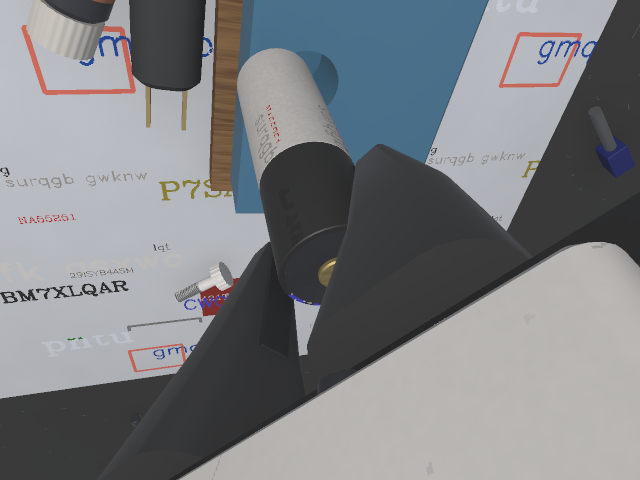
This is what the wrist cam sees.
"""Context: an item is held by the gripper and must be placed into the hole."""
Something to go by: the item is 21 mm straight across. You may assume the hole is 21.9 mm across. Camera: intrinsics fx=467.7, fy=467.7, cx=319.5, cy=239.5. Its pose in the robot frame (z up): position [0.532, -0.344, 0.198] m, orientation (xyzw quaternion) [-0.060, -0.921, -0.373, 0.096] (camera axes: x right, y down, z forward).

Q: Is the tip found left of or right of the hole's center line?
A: left

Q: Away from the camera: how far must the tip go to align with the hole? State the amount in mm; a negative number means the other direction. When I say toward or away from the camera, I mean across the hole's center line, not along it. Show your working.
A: Tip at [274, 85], hole at [305, 85]
Gap along the axis ≈ 15.4 mm
Pushed straight in, it lands at [266, 62]
Its miss has a component of 35.7 px towards the camera
Scale that way ≈ 3.08 px/mm
Offset = 35.7 / 3.08 = 11.6 mm
Answer: 11.6

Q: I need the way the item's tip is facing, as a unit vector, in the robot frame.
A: [0.00, -0.02, -1.00]

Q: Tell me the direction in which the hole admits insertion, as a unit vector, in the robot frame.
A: [0.00, 0.00, -1.00]

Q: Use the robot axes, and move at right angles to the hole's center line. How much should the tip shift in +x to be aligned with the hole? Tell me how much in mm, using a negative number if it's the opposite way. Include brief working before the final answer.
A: Move right ≈ 8.4 mm, along [-0.96, -0.27, 0.00]
Move away from the camera ≈ 11.6 mm, along [-0.27, 0.96, 0.00]
x: 8.4 × -0.96 + 11.6 × -0.27 = -11.2 mm
Answer: -11.2

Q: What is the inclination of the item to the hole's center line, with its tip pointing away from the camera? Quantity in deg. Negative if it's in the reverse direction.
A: -1
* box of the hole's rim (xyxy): [271, 50, 338, 116]
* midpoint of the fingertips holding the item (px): [320, 210]
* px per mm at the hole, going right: 3.2
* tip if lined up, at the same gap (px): [315, 108]
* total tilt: 1°
